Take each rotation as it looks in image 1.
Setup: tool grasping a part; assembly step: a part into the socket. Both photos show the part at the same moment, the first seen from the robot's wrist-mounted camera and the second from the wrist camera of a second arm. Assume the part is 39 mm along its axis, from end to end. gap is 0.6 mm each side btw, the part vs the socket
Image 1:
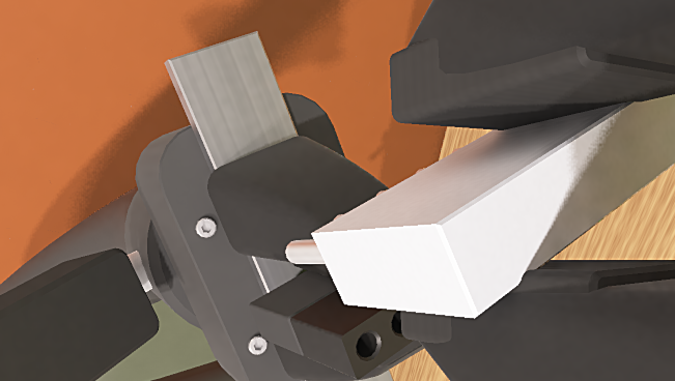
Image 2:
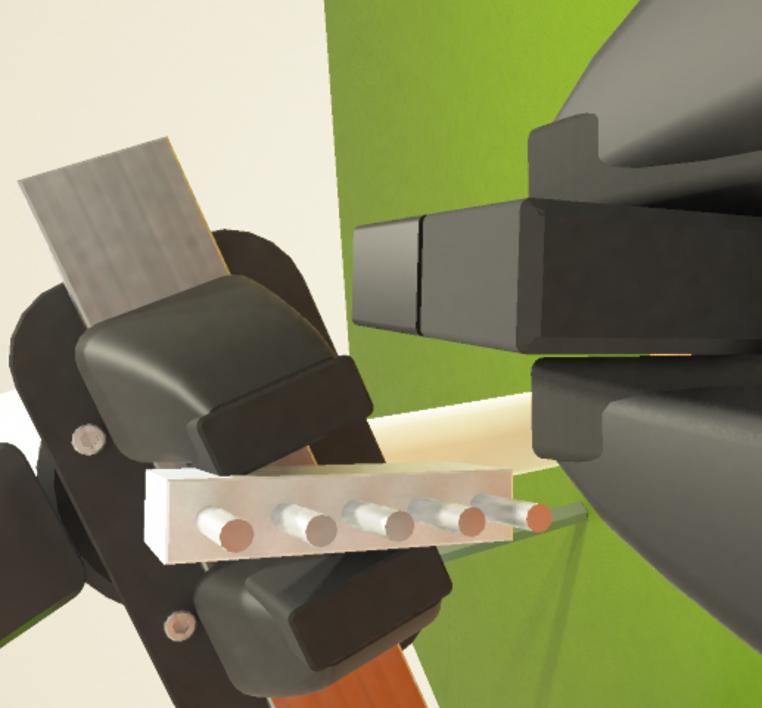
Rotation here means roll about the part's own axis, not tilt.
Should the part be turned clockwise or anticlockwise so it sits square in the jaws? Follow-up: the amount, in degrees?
Clockwise, 25 degrees
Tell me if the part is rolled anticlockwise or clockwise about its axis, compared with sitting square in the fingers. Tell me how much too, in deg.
Anticlockwise, 25 degrees
